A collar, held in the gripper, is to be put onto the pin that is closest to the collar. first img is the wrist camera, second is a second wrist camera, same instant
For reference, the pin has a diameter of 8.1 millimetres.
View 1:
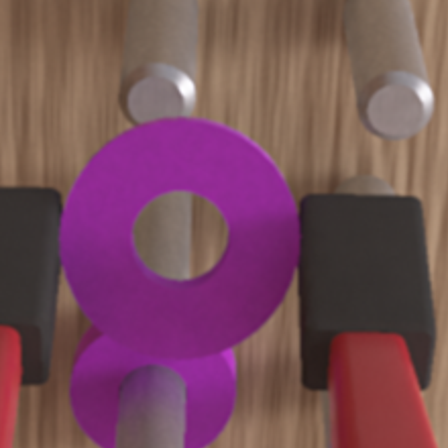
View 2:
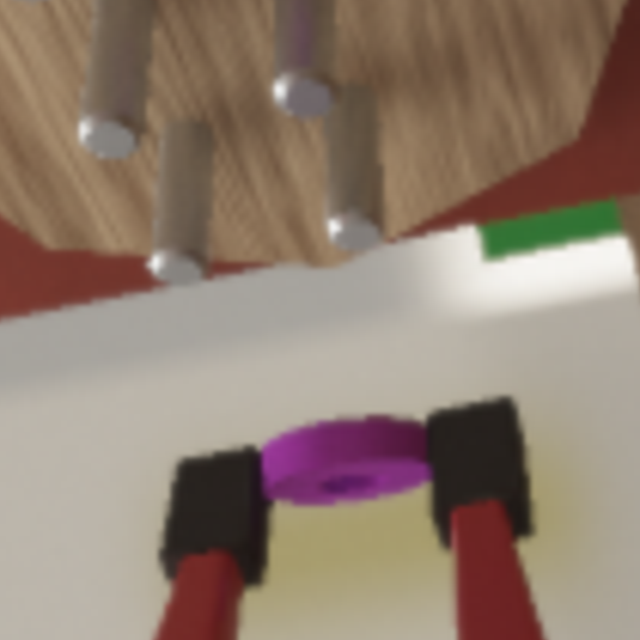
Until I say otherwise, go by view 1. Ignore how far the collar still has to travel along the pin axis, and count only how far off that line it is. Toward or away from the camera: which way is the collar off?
Toward the camera
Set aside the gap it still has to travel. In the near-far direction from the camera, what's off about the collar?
It's too near the camera.
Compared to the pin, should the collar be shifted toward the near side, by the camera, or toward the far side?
Toward the far side, 2.0 mm.
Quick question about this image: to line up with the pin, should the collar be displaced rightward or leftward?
It should be displaced leftward.
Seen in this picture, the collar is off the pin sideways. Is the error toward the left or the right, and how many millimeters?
Toward the right, 3.1 mm
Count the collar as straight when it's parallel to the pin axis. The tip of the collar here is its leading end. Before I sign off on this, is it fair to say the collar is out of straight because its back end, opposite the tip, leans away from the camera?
No
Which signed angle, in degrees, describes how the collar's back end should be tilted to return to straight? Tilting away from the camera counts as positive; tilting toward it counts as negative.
+21°
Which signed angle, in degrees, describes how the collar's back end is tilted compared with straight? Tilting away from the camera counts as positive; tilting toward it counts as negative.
-21°
